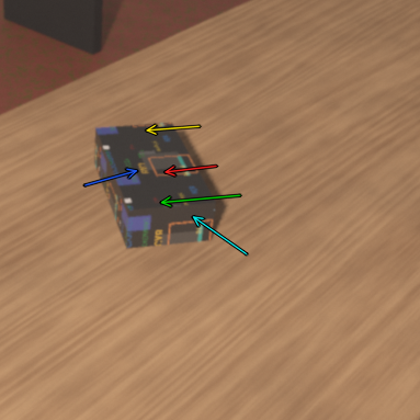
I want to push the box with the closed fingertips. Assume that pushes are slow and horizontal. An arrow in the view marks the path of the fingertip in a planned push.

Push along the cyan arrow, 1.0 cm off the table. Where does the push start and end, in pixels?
From (246, 254) to (193, 217)

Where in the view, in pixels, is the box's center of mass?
(150, 181)

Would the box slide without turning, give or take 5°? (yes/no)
yes
